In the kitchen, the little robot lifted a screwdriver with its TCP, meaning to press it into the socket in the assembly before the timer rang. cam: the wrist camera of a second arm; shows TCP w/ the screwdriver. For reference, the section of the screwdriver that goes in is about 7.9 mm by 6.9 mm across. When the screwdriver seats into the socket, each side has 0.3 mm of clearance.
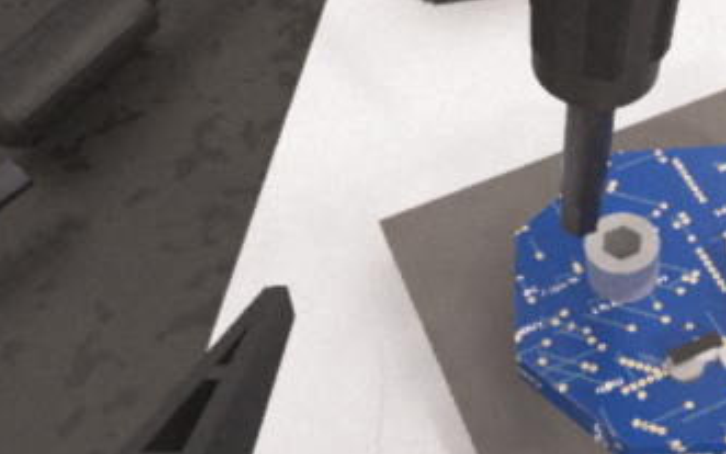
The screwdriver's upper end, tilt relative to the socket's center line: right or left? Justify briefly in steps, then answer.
Leading end at x=579, y=222
50 mm back along its center line: x=599, y=18
If it were straight, that would be at x=557, y=6
The difference has a component of 41.9 px right
At about 7.14 px/mm, that's 41.9 / 7.14 = 5.9 mm
Its upper end leans asin(5.9 / 50) = 7° that way, so its leading end points left
Answer: Right
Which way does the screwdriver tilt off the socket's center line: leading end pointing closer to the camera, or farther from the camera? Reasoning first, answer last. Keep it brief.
Leading end at x=579, y=222
50 mm back along its center line: x=599, y=18
If it were straight, that would be at x=557, y=6
The difference has a component of 12.3 px closer to the camera
At about 4.79 px/mm, that's 12.3 / 4.79 = 2.6 mm
Its upper end leans asin(2.6 / 50) = 3° that way, so its leading end points farther from the camera
Answer: Farther
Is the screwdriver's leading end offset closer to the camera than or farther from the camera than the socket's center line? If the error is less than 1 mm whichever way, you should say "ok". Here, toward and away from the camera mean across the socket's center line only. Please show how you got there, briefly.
Leading end at x=579, y=222, socket at x=622, y=242
Gap along the axis ≈ 10.6 mm
Pushed straight in, it lands at x=582, y=255
Its miss has a component of 10.1 px closer to the camera
Scale that way ≈ 4.16 px/mm
Offset = 10.1 / 4.16 = 2.4 mm
Answer: Closer
